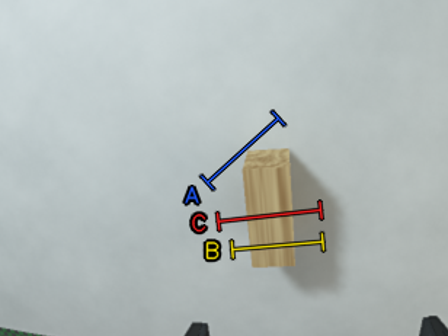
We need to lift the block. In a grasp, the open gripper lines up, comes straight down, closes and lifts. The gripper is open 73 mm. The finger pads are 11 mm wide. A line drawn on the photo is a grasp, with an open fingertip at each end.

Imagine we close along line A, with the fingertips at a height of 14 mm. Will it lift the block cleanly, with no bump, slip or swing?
No
